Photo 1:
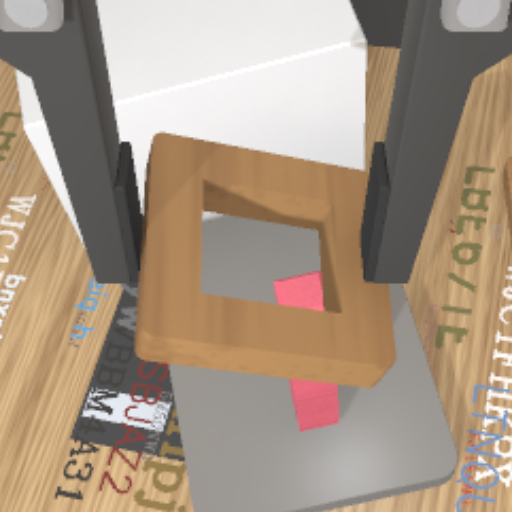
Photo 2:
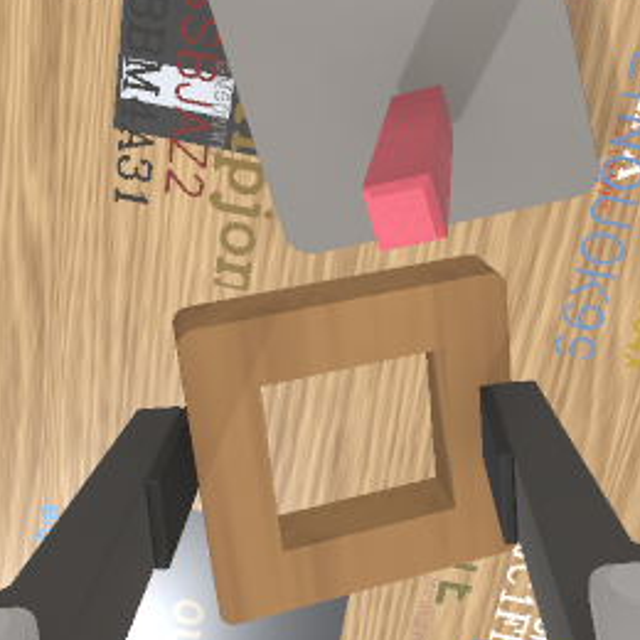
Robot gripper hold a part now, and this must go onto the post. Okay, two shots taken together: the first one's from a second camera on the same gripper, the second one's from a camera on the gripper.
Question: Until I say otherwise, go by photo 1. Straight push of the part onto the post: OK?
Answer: Not yet. Swing the part's rear end 22° left, pivoting on its leading end. Twist it 11° counterclockwise, as seen from its rear end. Move the part 7.6 mm right and 14.7 mm away from the camera. Then push it straight on.
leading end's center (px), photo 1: (258, 272)
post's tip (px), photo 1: (303, 292)
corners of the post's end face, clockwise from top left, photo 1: (280, 281), (317, 272), (326, 304), (288, 312)
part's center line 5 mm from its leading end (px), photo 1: (266, 254)
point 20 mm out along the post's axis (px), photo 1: (297, 234)
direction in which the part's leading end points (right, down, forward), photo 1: [-0.26, 0.44, 0.86]
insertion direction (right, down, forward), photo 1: [0.11, 0.41, 0.91]
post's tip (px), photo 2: (404, 216)
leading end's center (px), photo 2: (347, 421)
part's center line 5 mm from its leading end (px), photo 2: (357, 440)
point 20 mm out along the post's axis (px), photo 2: (394, 271)
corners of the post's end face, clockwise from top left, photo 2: (372, 198), (422, 187), (435, 234), (385, 245)
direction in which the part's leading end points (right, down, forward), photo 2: [-0.28, -0.25, 0.93]
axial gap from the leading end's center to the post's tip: 31.4 mm
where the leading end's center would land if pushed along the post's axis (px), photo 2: (371, 309)
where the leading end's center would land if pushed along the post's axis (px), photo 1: (274, 360)

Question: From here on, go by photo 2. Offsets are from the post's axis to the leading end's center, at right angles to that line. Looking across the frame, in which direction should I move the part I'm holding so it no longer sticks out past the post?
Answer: To the right.

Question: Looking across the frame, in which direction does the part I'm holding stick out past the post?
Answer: To the left.
